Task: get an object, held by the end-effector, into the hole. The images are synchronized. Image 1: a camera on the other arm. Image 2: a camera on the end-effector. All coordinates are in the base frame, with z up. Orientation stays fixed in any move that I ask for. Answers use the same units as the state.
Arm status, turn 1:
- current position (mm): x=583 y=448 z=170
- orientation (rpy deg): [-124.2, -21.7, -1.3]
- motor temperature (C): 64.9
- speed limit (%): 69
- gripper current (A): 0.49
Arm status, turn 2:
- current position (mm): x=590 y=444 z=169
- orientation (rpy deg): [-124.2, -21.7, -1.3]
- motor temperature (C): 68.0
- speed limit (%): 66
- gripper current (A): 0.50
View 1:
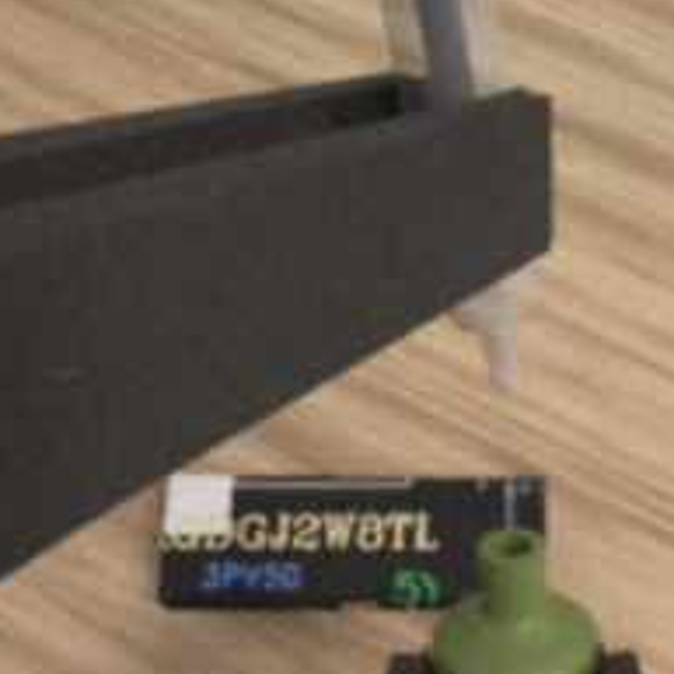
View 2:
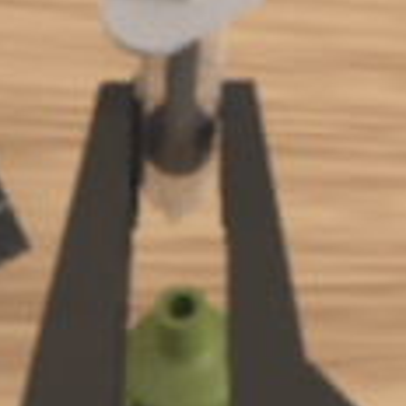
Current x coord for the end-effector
590

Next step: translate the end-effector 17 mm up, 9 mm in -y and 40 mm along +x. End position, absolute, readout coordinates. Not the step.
x=630 y=435 z=186
